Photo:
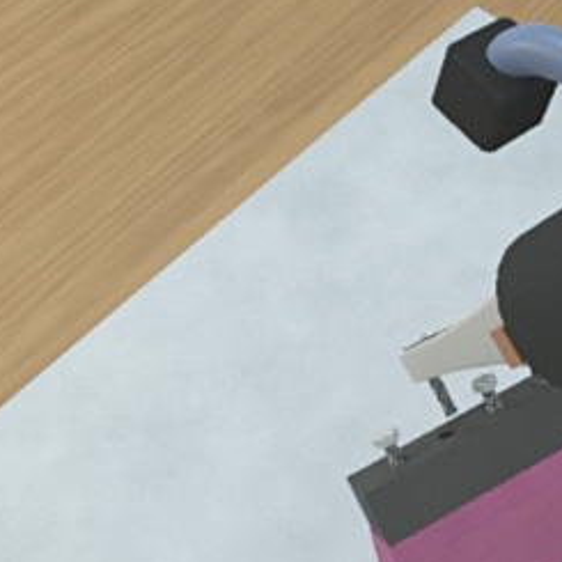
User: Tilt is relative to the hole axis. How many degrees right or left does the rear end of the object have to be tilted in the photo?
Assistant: 4° right.
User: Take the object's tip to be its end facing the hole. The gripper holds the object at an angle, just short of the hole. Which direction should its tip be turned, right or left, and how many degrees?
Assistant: Left, 4 degrees
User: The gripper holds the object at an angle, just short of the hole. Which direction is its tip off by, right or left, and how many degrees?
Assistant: Right, 4 degrees
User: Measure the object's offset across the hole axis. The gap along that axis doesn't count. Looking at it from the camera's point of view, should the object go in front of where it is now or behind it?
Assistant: front
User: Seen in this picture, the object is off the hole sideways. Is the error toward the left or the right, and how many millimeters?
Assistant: Toward the right, 5.3 mm
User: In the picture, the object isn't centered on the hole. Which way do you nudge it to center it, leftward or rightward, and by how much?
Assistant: Leftward, 5.3 mm
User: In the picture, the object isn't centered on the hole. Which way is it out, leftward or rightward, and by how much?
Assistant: Rightward, 5.3 mm
